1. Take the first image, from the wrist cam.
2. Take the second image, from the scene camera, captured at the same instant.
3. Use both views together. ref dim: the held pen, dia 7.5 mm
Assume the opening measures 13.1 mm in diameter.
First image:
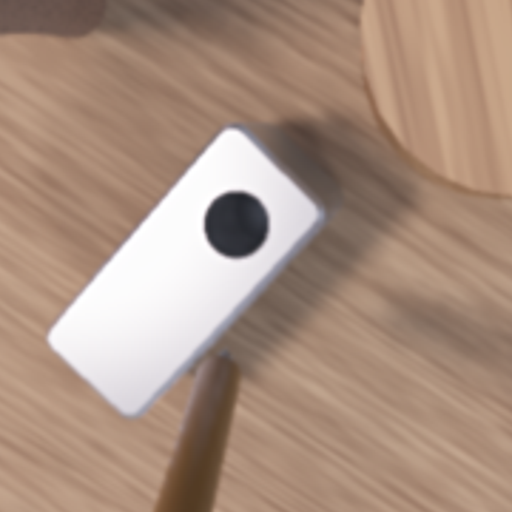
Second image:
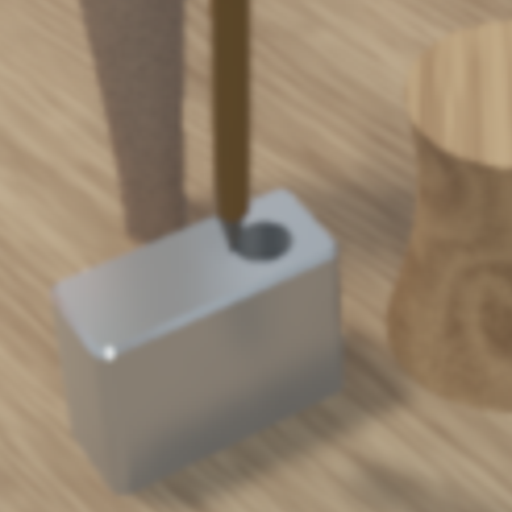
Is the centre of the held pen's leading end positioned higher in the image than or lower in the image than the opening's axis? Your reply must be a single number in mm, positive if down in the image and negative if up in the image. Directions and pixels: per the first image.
20.7
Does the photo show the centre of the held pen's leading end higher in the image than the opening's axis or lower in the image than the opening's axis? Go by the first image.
Lower
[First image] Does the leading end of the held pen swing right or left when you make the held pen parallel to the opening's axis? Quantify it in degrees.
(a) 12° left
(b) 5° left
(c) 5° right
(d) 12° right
c
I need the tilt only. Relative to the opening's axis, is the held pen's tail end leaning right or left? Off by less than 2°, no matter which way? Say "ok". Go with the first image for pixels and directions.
Right
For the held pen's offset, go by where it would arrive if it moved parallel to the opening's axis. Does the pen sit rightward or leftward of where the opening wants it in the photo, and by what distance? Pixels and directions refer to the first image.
Rightward, 1.4 mm
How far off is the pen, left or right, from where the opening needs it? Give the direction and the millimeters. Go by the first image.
1.4 mm right
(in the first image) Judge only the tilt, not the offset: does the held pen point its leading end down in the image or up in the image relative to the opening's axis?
Up
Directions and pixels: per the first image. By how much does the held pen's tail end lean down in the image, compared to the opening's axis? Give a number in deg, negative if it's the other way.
7
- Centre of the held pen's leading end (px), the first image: (226, 350)
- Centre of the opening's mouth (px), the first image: (235, 224)
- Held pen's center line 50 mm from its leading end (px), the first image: (197, 457)
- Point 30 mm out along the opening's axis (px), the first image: (205, 239)
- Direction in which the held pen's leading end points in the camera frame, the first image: [0.12, -0.40, 0.91]
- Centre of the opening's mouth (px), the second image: (262, 241)
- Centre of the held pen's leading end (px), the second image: (232, 252)
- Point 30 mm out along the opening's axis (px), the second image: (255, 138)
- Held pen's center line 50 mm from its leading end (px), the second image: (230, 90)
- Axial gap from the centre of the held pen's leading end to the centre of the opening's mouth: 16.6 mm
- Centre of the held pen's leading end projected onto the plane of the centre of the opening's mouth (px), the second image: (236, 309)
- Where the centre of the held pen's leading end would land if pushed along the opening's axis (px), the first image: (241, 335)
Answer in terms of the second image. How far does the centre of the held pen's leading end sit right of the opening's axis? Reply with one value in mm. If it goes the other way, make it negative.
-6.4
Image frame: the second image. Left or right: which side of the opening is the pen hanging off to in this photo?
left
